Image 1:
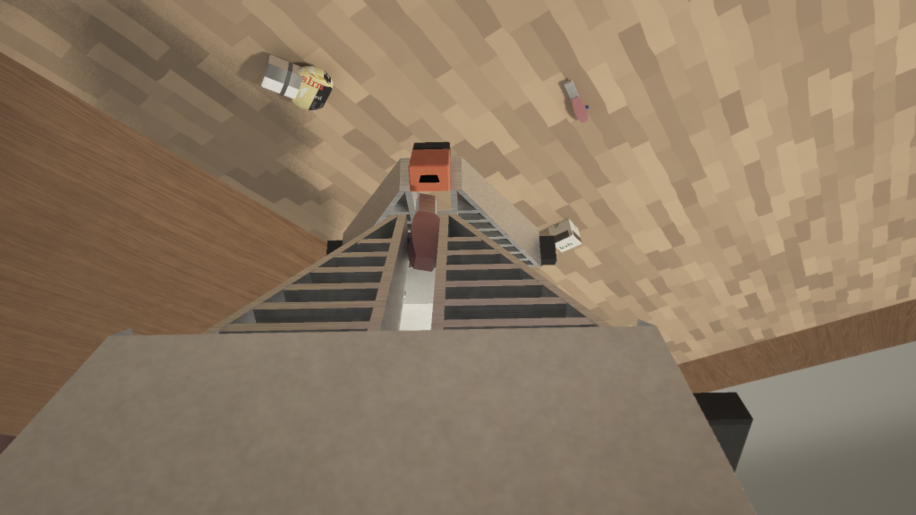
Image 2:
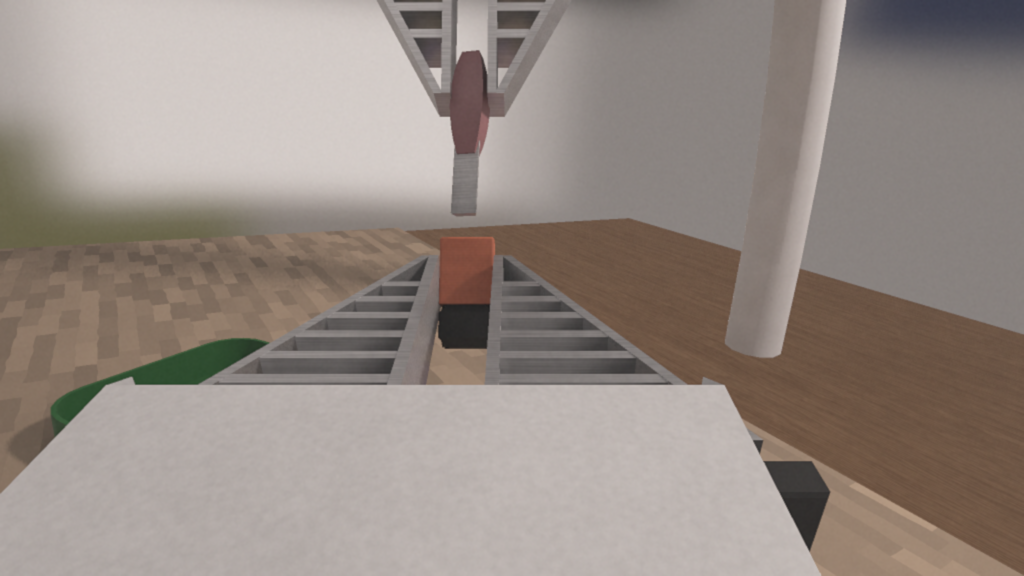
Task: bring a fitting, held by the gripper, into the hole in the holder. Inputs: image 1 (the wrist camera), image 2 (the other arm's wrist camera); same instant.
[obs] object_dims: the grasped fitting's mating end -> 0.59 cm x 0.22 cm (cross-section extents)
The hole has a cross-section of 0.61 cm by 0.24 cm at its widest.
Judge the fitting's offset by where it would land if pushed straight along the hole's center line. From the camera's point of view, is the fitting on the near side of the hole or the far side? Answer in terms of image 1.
The far side.
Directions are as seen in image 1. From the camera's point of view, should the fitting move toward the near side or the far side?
Toward the near side.
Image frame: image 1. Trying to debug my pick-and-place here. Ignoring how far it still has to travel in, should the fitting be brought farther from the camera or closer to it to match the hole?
Closer
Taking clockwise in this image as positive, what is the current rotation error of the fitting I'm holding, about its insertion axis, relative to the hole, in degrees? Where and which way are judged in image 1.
+13°
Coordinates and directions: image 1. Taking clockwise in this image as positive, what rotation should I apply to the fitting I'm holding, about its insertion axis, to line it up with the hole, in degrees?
-13°
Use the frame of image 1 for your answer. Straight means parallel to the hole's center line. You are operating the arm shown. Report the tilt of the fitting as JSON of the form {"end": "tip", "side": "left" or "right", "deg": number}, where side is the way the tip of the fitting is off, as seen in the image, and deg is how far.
{"end": "tip", "side": "left", "deg": 2}
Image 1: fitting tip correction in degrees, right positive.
2
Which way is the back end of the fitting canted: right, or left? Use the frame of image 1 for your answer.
It's canted right.
